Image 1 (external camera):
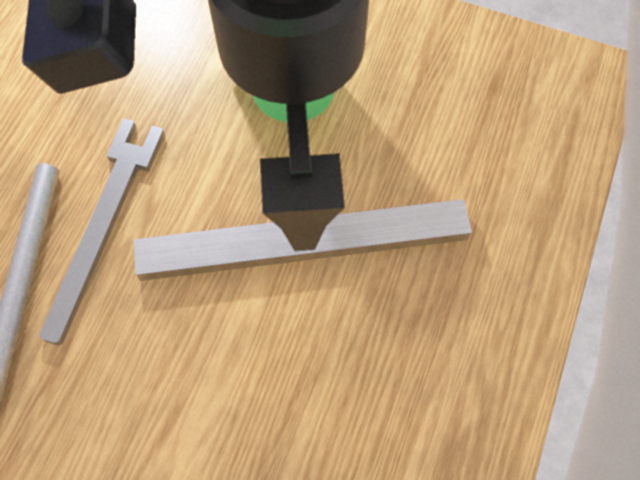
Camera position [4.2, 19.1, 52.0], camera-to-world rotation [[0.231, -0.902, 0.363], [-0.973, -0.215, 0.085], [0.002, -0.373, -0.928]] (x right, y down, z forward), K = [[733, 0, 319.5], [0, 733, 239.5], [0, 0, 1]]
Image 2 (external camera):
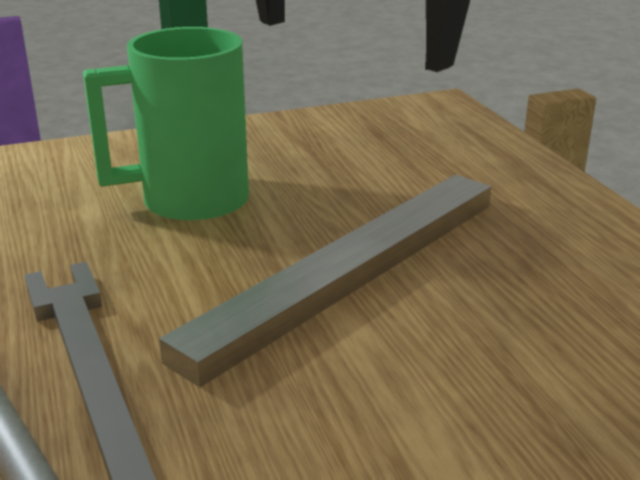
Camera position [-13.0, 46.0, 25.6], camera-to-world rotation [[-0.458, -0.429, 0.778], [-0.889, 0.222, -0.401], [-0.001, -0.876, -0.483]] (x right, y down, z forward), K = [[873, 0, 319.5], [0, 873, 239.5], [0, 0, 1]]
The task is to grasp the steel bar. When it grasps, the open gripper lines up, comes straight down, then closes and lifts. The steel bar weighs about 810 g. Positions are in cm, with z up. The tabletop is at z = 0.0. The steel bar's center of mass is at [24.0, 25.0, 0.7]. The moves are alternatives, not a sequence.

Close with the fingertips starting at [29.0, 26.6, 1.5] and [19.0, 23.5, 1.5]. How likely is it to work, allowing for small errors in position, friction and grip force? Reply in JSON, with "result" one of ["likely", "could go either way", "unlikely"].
{"result": "could go either way"}

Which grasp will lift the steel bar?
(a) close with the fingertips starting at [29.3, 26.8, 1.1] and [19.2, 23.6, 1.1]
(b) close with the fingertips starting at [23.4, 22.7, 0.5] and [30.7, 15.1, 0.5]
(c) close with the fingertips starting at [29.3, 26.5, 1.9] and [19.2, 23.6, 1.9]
(a)

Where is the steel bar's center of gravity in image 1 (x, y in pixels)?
[303, 239]

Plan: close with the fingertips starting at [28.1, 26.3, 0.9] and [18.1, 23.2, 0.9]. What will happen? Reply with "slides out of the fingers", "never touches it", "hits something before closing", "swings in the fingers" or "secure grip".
secure grip
